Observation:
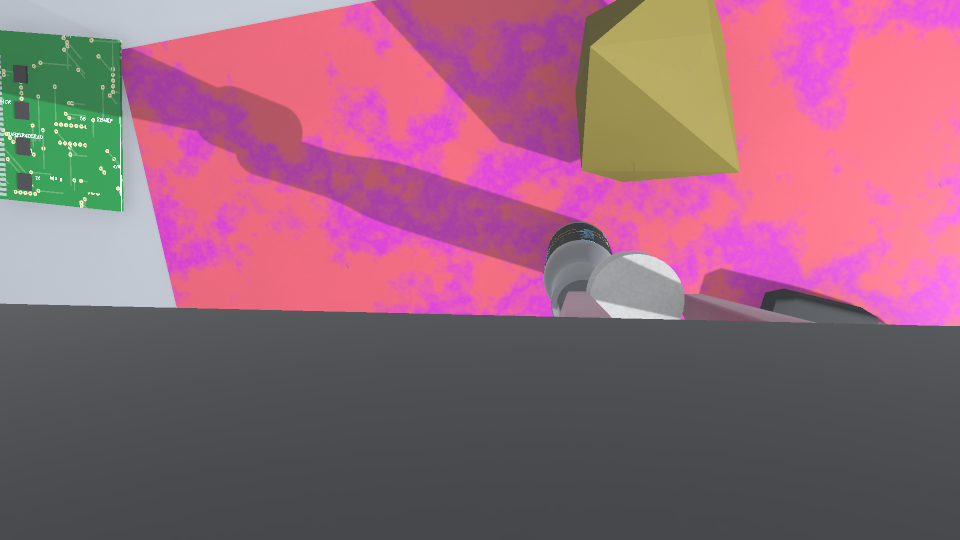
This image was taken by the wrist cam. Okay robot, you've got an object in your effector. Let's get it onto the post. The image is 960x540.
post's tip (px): (582, 305)
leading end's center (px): (630, 294)
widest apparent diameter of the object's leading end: 89 px
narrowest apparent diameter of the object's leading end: 86 px
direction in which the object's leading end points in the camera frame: [0.07, -0.10, 0.99]
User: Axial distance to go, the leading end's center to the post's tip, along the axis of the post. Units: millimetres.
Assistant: Can't tell exactly from nearly end-on: roughly 0 to 14 mm. A side view would settle it.
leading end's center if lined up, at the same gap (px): (583, 309)
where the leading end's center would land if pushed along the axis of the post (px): (628, 290)
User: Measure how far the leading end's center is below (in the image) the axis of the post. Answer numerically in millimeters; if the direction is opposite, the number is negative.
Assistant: -4.2
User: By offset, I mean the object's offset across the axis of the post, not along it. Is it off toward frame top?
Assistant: Yes
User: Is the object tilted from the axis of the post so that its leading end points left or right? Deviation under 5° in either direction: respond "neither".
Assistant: neither
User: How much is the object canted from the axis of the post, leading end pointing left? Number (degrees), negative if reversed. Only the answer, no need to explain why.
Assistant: +3
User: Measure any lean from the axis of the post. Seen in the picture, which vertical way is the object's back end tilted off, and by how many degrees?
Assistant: Up, 5°
